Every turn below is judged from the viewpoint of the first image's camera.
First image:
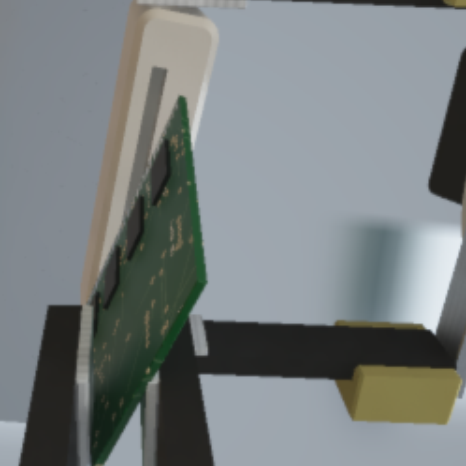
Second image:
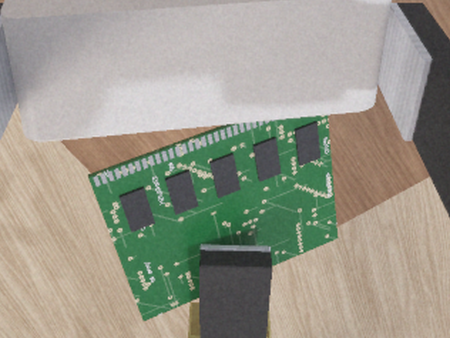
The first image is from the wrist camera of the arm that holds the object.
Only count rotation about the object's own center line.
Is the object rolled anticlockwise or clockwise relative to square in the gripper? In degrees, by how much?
20 degrees clockwise
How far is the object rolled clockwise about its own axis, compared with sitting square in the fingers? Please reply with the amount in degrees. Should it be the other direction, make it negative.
+20
